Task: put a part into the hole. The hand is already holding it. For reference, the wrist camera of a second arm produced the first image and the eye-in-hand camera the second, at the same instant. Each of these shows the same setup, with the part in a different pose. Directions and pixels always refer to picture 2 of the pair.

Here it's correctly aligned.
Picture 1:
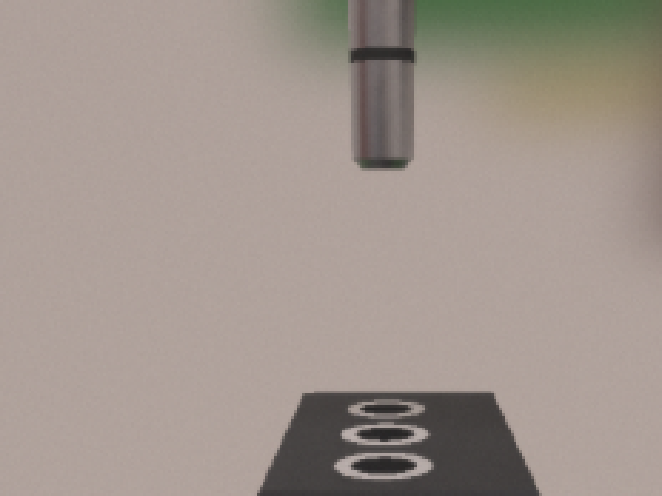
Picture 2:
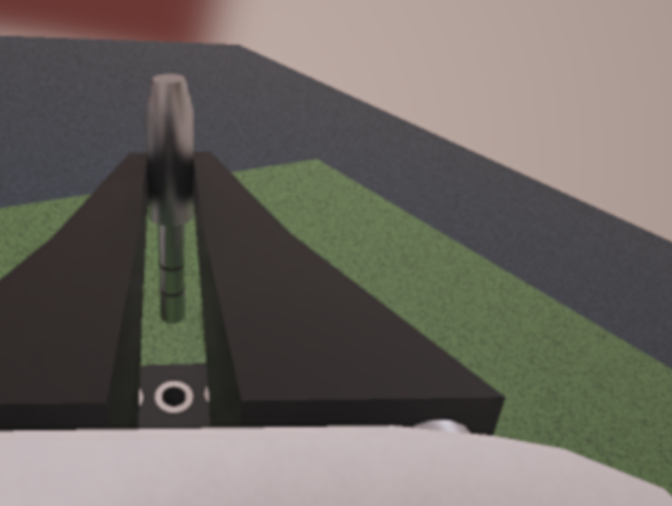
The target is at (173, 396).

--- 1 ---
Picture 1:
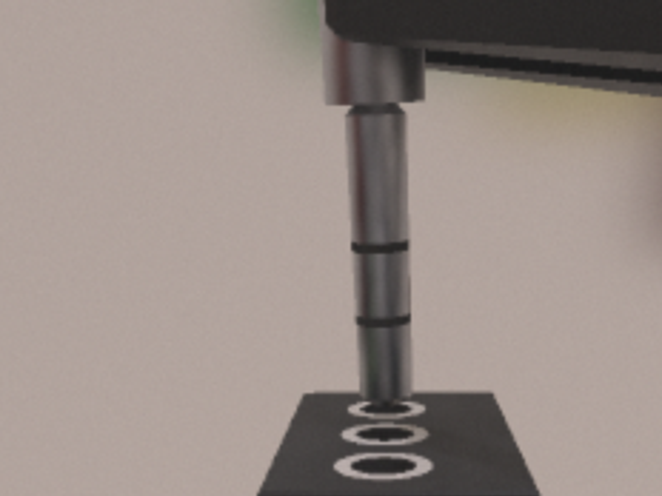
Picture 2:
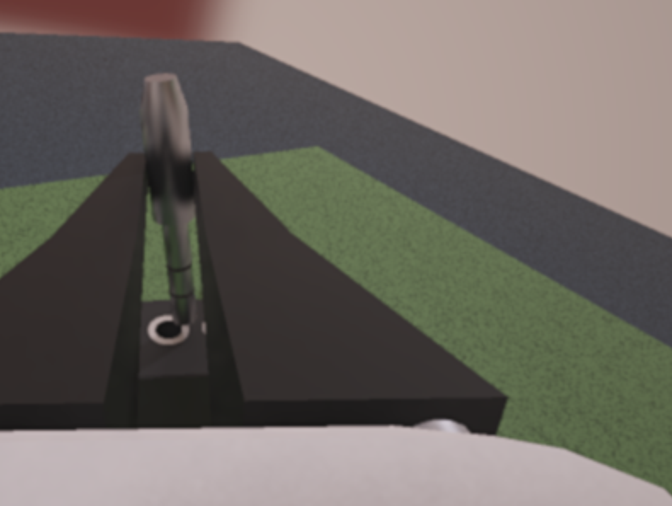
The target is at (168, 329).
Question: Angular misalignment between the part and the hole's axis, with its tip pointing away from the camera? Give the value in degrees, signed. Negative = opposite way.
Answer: -2
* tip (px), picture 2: (184, 320)
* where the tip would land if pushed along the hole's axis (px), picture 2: (184, 329)

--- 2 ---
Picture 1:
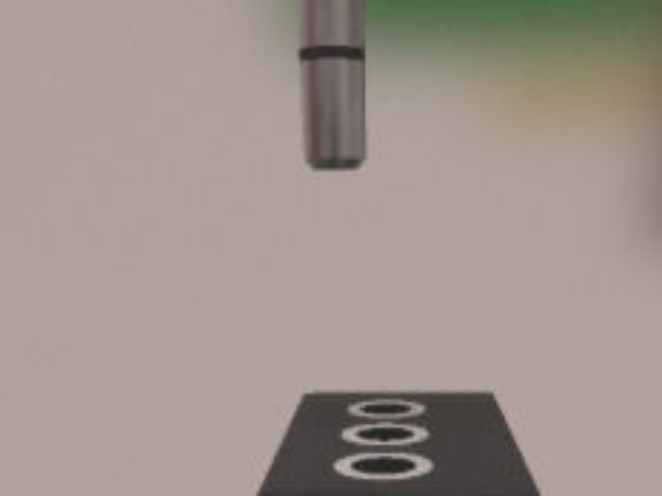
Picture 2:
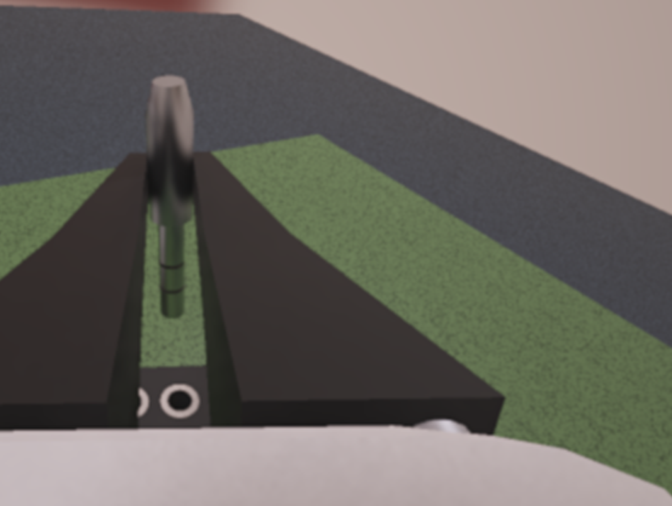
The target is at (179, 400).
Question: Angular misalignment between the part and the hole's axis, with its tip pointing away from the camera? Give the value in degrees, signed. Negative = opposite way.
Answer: 0
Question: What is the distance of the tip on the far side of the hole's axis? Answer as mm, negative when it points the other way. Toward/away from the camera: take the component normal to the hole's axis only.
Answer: 5
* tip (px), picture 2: (172, 312)
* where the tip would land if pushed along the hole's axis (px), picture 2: (173, 385)
